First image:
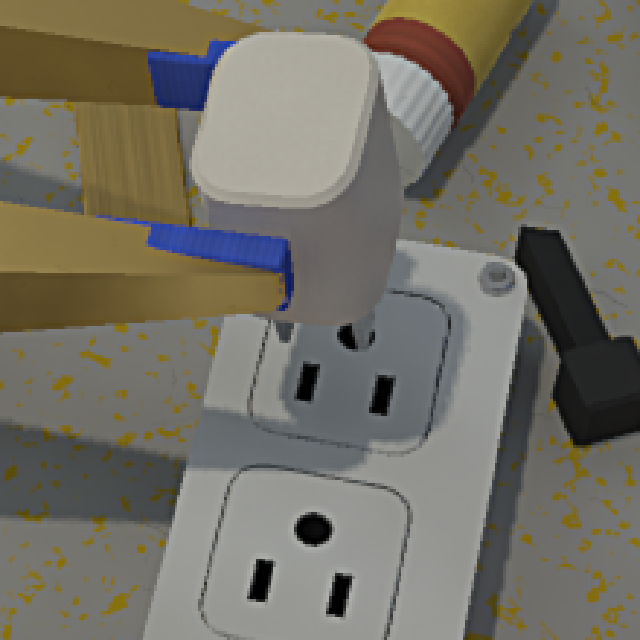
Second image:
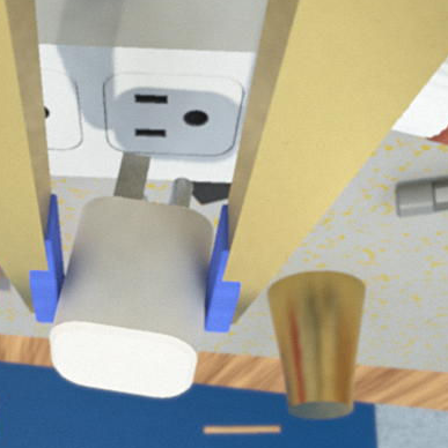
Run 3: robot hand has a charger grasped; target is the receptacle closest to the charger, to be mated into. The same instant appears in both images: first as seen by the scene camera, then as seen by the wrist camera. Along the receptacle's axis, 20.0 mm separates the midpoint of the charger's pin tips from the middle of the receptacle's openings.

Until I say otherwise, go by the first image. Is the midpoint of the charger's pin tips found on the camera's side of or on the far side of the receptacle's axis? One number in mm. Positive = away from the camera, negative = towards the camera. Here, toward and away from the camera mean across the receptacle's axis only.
-2.4

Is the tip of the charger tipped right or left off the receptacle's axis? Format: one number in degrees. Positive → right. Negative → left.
11

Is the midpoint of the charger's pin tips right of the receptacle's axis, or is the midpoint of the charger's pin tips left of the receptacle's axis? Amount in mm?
3.5 mm left

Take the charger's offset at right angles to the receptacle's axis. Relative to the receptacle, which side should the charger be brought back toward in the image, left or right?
Right

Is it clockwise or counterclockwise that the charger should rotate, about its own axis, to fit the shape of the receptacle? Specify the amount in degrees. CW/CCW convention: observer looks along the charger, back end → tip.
2° counterclockwise

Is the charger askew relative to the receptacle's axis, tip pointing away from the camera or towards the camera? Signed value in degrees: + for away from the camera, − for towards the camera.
5

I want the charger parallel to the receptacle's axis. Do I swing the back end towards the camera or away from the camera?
away
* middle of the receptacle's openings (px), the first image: [350, 363]
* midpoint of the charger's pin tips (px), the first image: [334, 302]
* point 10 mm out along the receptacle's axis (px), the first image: [354, 328]
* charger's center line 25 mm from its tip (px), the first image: [311, 215]
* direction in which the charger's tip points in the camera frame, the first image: [0.22, 0.36, 0.91]
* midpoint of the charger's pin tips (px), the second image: [157, 179]
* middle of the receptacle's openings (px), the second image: [171, 117]
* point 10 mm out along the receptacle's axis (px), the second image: [170, 151]
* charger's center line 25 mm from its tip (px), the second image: [141, 264]
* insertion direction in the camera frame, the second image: [0.04, -0.94, 0.34]
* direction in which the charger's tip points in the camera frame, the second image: [0.15, -0.85, 0.50]
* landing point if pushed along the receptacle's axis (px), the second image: [160, 108]
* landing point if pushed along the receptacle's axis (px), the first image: [328, 373]
